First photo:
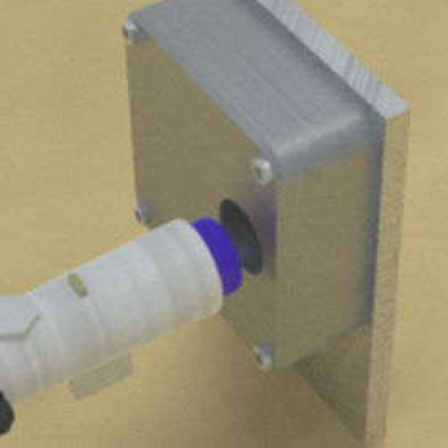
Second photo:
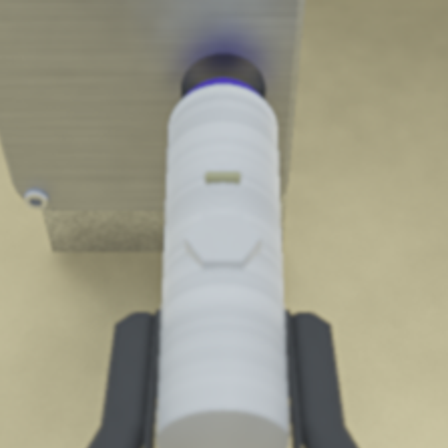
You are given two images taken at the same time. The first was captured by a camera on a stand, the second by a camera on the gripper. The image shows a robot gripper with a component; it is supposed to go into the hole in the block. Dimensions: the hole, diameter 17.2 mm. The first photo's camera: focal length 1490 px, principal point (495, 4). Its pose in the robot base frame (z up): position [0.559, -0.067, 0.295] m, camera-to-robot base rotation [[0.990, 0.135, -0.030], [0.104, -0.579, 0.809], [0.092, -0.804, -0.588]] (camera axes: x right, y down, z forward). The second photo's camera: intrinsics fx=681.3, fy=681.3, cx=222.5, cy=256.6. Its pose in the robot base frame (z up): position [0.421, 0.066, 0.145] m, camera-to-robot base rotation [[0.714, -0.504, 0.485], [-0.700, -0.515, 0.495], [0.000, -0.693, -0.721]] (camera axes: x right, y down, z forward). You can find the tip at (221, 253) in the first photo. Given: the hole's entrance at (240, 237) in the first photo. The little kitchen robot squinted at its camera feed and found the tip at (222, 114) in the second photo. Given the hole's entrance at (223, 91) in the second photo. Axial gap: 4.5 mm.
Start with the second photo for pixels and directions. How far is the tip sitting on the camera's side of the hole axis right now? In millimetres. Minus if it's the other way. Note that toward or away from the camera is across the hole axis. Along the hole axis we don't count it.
-2.3
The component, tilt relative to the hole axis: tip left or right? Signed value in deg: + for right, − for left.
0
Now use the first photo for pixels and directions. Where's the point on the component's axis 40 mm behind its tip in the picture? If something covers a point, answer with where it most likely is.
(41, 339)
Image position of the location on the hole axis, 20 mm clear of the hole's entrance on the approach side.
(154, 277)
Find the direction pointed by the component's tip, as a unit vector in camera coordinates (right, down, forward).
[0.77, -0.32, 0.56]
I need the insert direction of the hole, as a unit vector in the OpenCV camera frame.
[0.77, -0.32, 0.56]
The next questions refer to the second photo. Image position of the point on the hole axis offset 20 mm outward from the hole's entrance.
(223, 152)
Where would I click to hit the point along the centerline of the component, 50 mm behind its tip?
(222, 308)
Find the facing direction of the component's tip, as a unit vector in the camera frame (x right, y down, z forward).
[0.00, -0.72, 0.69]
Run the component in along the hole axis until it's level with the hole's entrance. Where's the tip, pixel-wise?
(222, 101)
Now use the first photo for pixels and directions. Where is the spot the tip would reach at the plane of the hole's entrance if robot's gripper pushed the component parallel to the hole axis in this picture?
(240, 244)
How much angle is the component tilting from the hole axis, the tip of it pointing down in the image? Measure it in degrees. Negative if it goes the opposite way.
0
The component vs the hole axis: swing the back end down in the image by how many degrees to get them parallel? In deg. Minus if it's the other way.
0
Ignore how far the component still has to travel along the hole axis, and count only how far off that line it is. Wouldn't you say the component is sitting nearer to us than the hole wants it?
No
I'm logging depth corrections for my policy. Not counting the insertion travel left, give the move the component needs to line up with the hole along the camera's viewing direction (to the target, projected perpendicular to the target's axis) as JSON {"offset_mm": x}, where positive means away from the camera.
{"offset_mm": -1.8}
